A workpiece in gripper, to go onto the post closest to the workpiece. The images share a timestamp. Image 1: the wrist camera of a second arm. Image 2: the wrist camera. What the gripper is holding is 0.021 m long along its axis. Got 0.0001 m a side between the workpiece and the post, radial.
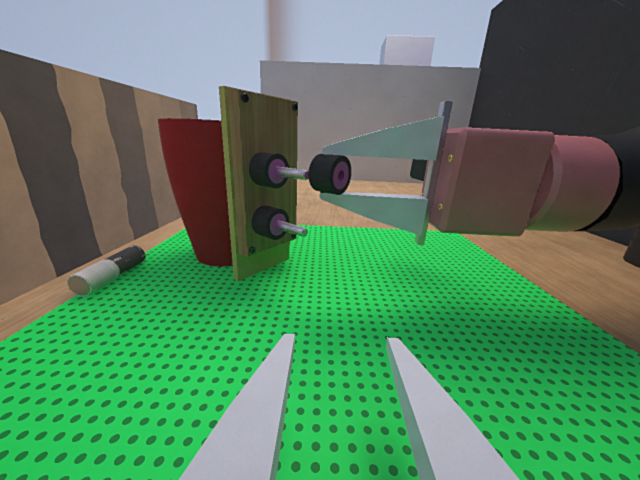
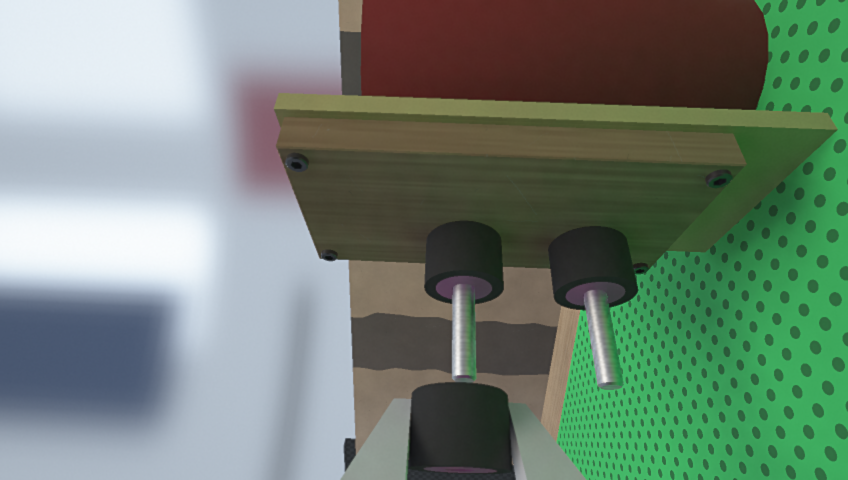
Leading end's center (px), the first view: [319, 172]
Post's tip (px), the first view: [306, 175]
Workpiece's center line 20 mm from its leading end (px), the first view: [340, 175]
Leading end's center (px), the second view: [459, 393]
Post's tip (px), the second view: [464, 380]
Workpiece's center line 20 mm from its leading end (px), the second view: [459, 466]
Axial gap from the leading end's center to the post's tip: 6 mm
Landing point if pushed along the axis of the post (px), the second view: [459, 373]
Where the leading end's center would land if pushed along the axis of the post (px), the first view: [313, 171]

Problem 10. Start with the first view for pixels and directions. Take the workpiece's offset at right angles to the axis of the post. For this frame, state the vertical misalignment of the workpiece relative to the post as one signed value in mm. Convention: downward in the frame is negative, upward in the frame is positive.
+3 mm

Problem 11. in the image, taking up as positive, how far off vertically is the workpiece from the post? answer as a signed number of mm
+3 mm

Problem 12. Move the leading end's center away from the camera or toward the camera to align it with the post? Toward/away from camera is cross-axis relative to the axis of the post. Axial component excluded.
Toward

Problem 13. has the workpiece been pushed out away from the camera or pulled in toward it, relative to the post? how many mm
pushed out away from the camera, 8 mm

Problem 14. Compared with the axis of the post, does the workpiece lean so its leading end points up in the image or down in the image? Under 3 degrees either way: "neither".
neither
